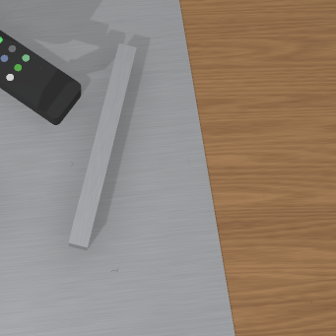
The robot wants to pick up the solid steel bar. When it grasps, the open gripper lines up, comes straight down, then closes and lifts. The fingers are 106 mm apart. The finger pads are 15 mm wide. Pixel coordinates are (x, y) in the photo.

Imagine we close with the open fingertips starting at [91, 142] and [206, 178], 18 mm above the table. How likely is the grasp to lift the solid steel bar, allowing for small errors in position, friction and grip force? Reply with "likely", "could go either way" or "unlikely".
could go either way
